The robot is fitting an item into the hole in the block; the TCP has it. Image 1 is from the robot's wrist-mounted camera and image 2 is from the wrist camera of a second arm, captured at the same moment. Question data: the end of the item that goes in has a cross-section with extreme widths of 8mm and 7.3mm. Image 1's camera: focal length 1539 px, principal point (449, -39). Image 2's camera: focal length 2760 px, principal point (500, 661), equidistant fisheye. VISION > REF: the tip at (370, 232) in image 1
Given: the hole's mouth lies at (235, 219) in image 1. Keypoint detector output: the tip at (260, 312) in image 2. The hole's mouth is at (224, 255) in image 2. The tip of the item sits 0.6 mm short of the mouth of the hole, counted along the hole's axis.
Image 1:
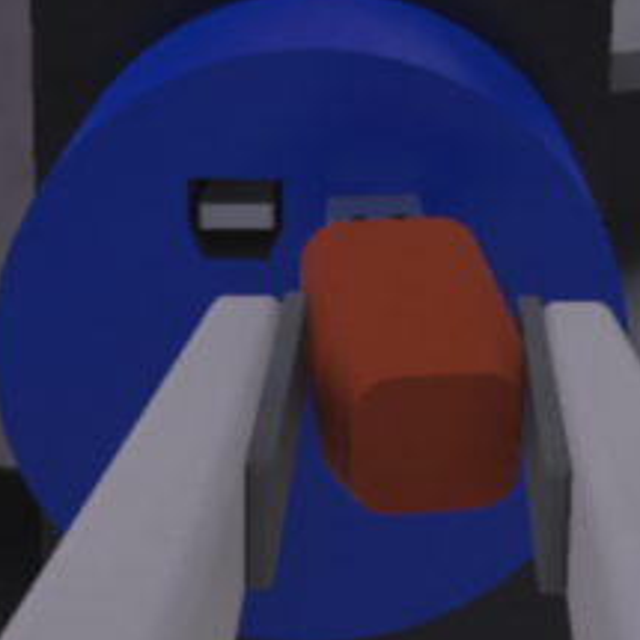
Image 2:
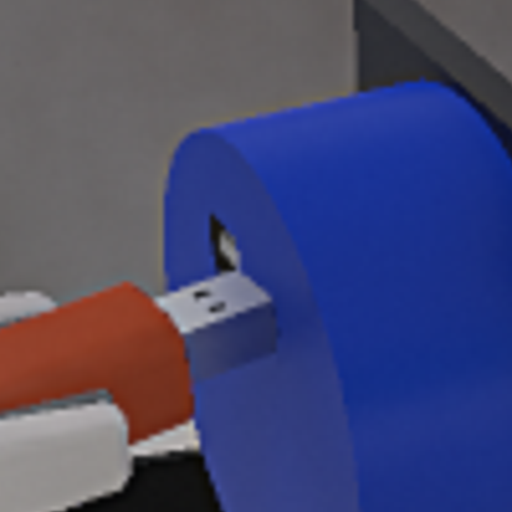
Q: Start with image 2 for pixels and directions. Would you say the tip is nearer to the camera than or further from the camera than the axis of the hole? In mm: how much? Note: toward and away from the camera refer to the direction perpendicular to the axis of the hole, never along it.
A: 9.9 mm nearer
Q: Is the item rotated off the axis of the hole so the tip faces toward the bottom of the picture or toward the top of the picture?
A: up
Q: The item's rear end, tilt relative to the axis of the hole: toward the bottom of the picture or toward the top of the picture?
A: down
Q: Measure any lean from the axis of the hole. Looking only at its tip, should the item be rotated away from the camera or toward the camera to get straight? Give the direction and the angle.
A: Toward the camera, 5°
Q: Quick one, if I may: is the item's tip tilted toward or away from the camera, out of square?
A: Away
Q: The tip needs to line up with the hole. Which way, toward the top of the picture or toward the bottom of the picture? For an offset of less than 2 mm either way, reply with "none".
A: up
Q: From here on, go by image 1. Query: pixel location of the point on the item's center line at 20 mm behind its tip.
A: (402, 335)
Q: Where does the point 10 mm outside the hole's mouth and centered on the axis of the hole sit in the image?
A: (225, 260)
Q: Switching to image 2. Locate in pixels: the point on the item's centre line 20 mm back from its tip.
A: (93, 376)
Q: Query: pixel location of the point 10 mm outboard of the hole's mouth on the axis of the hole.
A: (139, 276)
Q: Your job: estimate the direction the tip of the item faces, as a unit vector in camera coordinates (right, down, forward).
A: [0.84, -0.38, 0.40]
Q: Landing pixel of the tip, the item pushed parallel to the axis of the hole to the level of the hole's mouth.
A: (265, 311)
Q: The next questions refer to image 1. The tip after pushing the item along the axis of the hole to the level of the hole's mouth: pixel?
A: (370, 230)
